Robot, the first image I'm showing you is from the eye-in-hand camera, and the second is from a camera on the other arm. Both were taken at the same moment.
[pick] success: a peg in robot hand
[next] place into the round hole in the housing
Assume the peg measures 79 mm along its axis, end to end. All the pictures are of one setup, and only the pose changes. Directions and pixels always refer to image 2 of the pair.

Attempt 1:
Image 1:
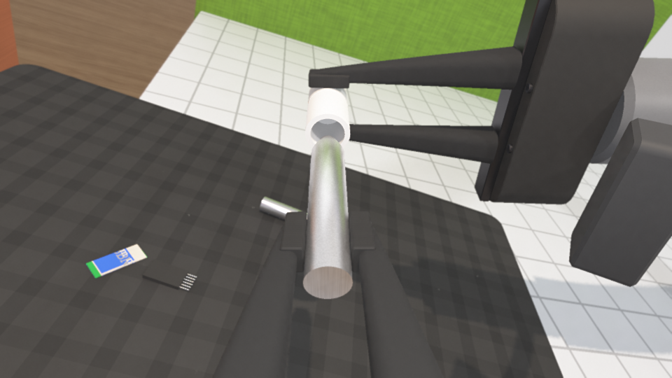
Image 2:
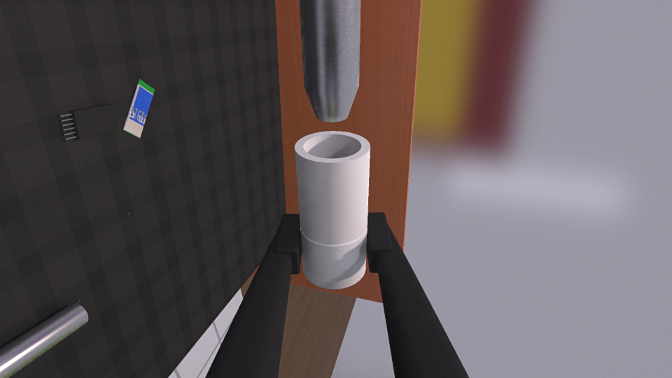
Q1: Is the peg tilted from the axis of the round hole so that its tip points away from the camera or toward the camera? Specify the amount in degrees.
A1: 0°
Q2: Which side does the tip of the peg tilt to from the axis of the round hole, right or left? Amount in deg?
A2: 0°
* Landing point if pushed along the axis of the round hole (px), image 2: [332, 145]

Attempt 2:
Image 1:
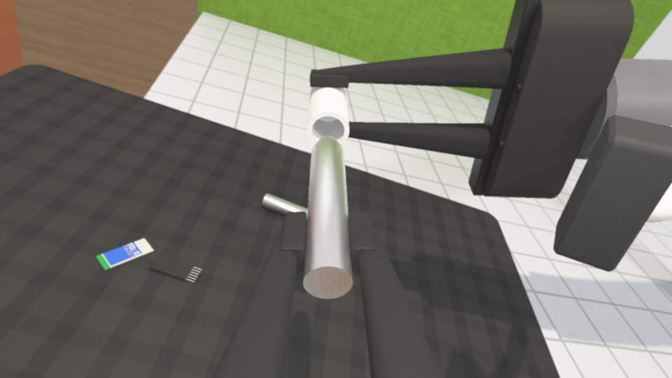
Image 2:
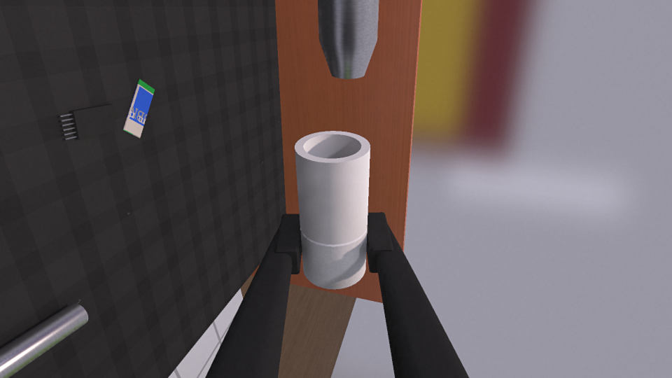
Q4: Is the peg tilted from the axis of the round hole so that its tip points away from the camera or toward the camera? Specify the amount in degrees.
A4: 0°
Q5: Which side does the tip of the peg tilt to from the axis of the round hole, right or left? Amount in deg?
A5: 0°
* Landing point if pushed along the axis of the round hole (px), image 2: [347, 145]

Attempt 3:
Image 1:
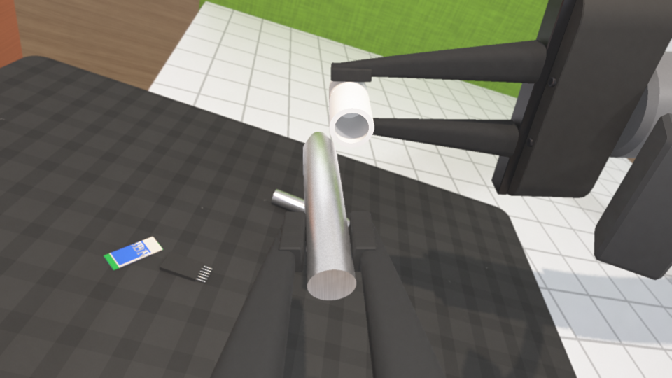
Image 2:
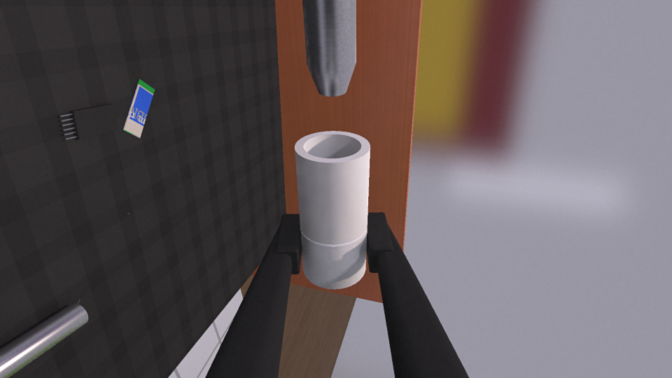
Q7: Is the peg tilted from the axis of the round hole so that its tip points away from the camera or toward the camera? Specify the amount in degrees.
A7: Away, 4°
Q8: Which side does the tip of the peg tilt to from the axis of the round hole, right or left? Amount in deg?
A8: Right, 1°
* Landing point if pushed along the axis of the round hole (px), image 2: [332, 124]

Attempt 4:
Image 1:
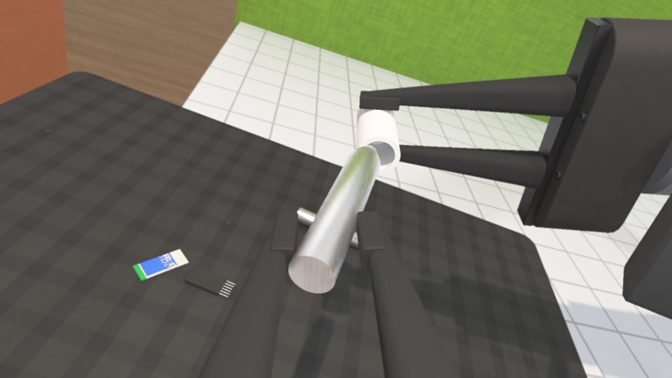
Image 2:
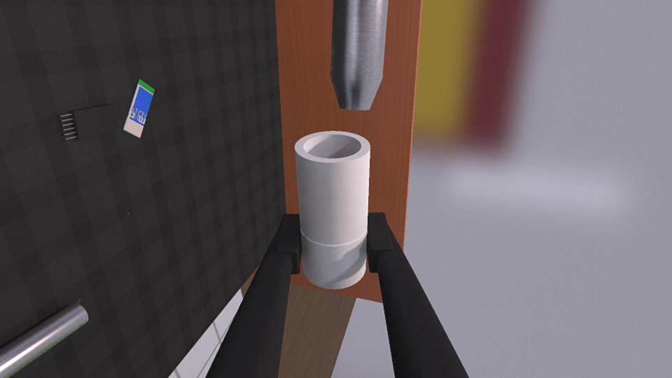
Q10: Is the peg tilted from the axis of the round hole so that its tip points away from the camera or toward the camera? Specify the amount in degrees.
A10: Toward, 13°
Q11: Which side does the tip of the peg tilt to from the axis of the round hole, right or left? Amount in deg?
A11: Left, 3°
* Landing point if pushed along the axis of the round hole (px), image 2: [354, 137]

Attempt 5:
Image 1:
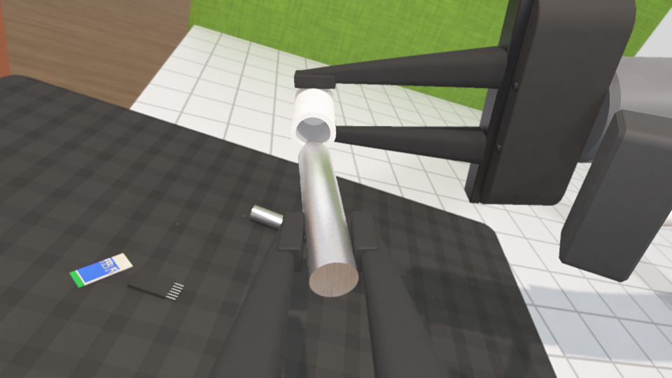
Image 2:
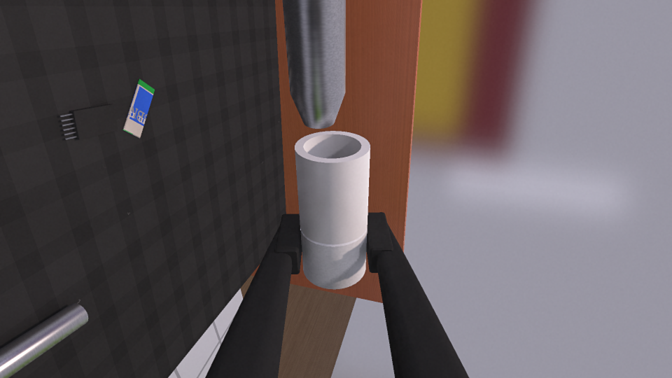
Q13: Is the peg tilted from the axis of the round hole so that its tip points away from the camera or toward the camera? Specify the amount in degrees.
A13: Away, 5°
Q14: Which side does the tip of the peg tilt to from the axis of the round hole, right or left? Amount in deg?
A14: 0°
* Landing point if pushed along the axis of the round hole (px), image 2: [319, 145]

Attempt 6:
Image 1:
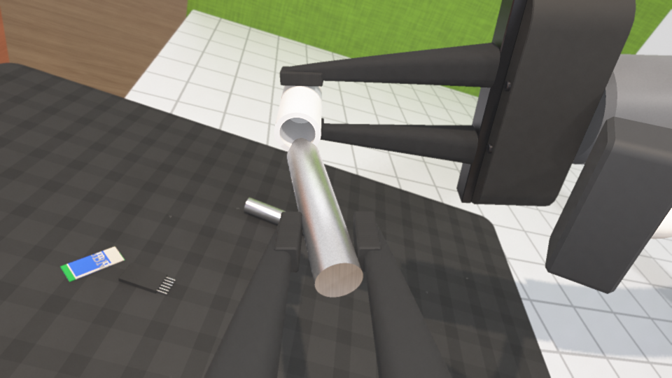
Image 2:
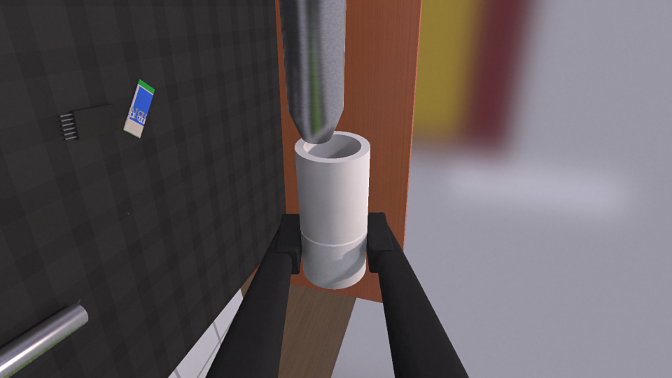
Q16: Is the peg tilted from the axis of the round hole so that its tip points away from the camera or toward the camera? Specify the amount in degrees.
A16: Away, 11°
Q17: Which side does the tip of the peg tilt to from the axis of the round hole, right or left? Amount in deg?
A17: Left, 1°
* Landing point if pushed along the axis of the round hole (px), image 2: [317, 147]
